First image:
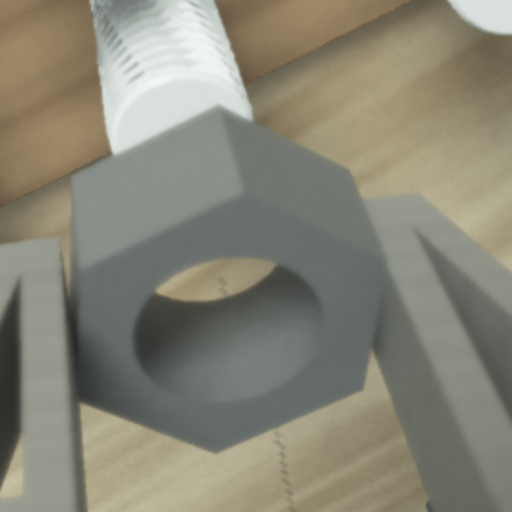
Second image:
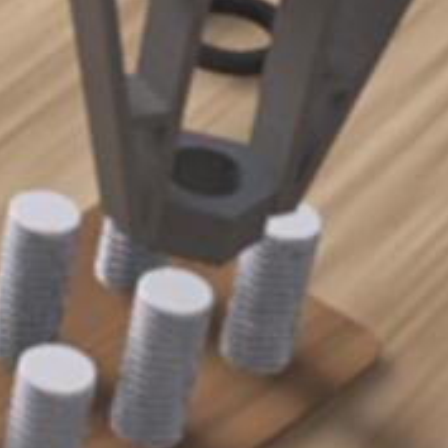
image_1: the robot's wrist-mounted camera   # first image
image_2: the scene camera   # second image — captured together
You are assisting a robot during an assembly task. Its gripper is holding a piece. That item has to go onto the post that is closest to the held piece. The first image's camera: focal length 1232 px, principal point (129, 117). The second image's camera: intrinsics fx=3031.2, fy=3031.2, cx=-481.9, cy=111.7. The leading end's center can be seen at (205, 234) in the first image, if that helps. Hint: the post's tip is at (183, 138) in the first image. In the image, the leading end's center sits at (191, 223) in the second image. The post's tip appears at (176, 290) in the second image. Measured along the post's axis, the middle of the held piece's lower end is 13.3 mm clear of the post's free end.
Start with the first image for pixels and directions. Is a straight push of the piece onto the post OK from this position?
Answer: Not yet. Swing the piece's back end 3° toward the camera, pivoting on its leading end. Then slide it straight on.
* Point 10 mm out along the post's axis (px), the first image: (199, 208)
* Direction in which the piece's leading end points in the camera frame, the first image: [-0.09, -0.54, 0.84]
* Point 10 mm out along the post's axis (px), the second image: (187, 240)
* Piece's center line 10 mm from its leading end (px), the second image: (204, 172)
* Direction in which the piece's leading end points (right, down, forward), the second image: [-0.06, 0.79, 0.62]
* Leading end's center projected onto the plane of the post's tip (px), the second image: (176, 290)
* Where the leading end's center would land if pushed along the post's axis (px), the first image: (182, 138)
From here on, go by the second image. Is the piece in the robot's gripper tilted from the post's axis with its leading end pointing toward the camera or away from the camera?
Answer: Away
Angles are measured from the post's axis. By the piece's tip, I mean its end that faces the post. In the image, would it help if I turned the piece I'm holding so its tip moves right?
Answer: Yes
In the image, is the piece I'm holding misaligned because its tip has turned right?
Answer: No
